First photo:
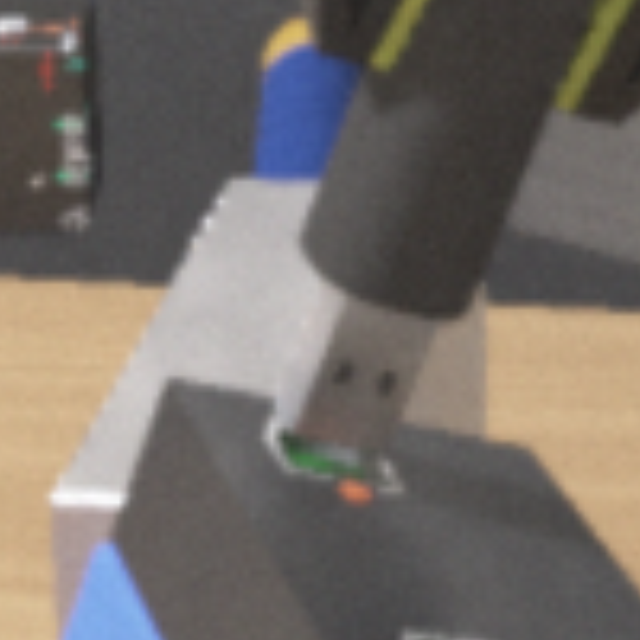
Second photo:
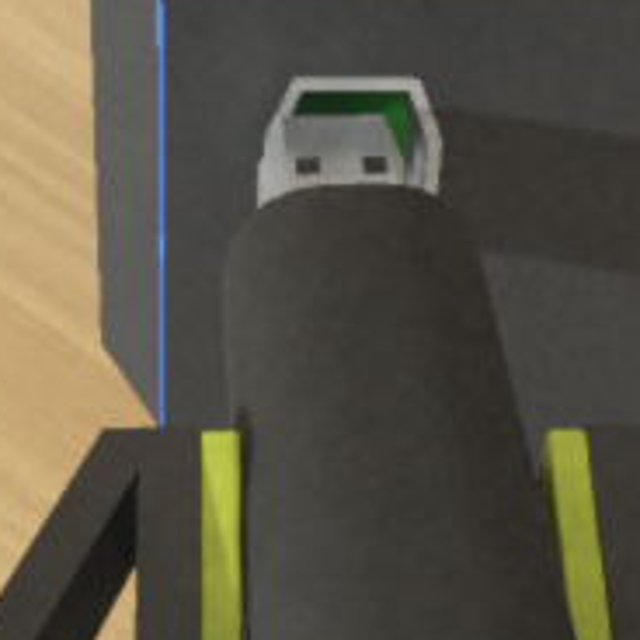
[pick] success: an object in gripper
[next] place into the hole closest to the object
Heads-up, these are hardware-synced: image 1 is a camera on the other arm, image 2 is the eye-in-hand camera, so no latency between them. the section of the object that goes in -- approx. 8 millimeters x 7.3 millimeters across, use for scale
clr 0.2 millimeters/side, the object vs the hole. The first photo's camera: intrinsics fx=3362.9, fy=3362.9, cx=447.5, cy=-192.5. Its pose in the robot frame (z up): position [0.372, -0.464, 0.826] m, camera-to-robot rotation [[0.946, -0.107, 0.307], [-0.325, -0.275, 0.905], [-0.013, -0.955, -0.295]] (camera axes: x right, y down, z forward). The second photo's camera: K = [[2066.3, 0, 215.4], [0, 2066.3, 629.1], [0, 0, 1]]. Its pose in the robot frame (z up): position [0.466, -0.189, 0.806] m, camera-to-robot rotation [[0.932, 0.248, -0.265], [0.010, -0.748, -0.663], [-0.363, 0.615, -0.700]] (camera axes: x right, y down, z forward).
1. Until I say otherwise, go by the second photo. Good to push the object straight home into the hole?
Not yet. Tilt the object's tail end 2.2 degrees to the left, pivoting on its leading end. Shift the object 1.3 mm to the right. Then slide it straight in.
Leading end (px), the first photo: [322, 425]
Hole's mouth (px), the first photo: [328, 454]
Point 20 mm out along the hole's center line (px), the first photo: [416, 212]
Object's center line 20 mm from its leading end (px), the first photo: [419, 184]
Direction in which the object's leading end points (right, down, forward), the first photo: [-0.36, 0.92, 0.15]
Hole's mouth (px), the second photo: [352, 153]
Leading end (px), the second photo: [330, 174]
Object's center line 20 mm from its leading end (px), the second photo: [363, 378]
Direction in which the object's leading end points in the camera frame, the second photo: [-0.04, -0.66, 0.75]
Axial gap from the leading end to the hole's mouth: 2.2 mm
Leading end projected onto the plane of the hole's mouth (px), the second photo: [328, 154]
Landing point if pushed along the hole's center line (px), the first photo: [313, 452]
